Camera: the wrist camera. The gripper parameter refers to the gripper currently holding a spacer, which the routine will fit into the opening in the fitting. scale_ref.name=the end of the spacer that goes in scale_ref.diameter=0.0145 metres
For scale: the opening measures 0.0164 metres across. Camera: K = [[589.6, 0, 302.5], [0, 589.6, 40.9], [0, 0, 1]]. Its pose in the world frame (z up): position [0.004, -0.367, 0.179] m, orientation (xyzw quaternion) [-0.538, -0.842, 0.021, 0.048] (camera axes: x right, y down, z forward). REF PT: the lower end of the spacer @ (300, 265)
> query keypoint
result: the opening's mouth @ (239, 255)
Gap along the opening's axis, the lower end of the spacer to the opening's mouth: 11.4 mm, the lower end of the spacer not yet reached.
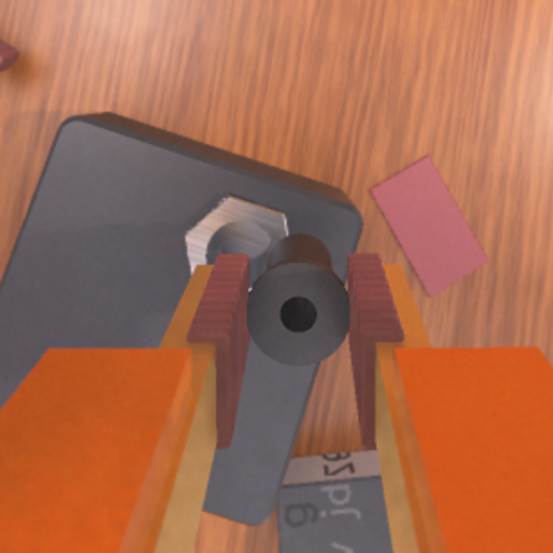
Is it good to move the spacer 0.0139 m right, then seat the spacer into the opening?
Not yet. That move goes the wrong way. Swing the spacer's back end 4° right and 7° up in the image, pivoting on its tip. Shift the spacer 0.0139 m left. Then slide it straight in.
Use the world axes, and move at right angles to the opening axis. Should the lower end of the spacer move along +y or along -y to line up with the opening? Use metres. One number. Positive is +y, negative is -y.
-0.0124
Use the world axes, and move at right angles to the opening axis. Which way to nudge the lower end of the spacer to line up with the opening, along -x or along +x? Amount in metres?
0.0063 m +x
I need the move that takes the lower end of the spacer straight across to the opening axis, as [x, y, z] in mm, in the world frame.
[6.3, -12.4, 0.0]
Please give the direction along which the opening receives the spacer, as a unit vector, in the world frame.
[0.00, 0.00, -1.00]
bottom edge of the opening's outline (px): (239, 290)
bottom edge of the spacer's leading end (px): (300, 297)
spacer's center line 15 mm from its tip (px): (299, 297)
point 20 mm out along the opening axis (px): (235, 281)
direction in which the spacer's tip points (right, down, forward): [0.01, -0.03, 1.00]
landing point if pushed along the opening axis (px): (297, 251)
